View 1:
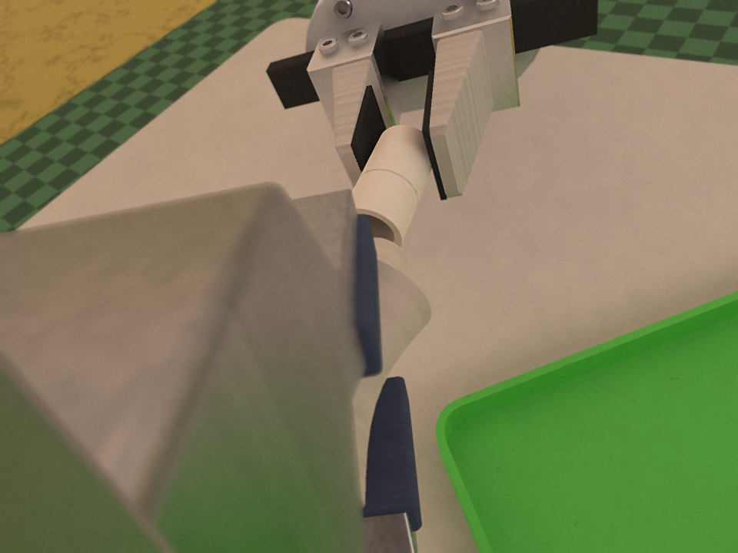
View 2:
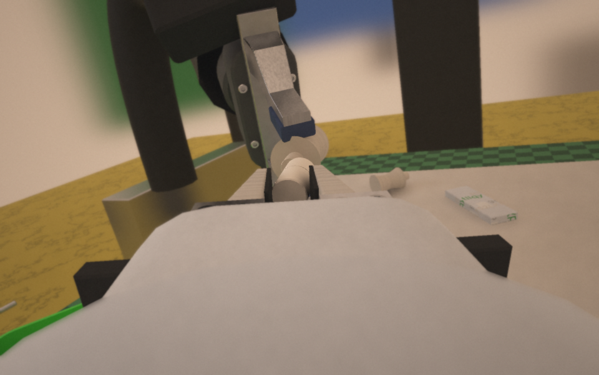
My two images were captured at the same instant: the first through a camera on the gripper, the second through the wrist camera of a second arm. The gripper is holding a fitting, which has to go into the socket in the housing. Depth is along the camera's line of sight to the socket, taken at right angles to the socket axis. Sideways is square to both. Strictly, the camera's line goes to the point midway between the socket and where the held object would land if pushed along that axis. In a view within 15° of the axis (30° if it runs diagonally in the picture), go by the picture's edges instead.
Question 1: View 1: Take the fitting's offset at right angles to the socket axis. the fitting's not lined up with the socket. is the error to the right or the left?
to the right
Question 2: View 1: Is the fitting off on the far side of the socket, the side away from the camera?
No
